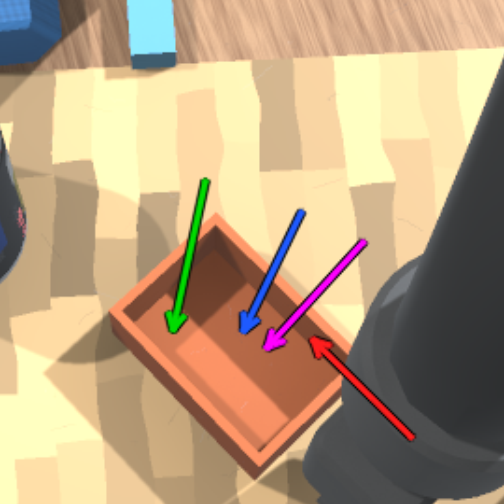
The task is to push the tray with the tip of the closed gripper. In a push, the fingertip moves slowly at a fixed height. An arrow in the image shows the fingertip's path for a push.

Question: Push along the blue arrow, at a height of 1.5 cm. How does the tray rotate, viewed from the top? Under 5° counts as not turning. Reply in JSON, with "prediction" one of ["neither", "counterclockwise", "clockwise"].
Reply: {"prediction": "neither"}
